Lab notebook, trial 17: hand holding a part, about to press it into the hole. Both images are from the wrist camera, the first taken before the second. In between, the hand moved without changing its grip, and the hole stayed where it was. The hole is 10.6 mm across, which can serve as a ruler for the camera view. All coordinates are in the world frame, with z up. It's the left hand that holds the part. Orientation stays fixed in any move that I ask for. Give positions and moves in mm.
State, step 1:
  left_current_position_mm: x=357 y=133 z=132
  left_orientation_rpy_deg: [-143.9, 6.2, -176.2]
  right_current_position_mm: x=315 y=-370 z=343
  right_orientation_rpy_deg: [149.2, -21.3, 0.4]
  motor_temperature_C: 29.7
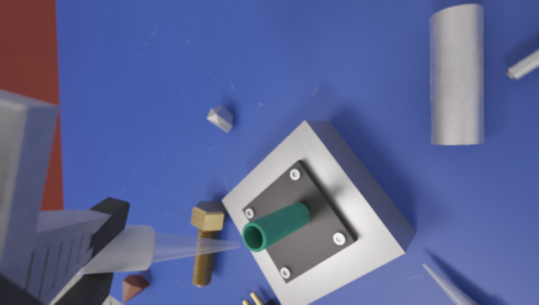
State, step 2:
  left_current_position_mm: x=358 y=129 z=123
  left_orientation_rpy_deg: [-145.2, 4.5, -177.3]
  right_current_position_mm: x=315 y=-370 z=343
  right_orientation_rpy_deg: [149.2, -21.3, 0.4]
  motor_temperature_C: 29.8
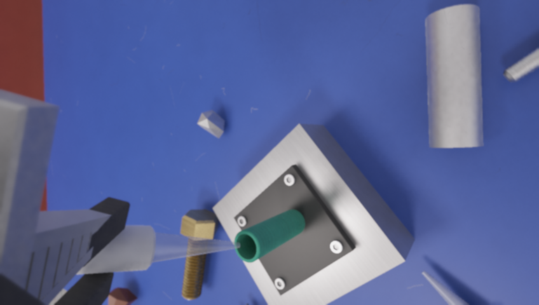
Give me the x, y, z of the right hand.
x=315 y=-370 z=343

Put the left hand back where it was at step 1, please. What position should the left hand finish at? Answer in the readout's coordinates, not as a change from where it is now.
x=357 y=133 z=132

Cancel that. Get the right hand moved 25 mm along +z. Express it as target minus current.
x=0 y=0 z=25
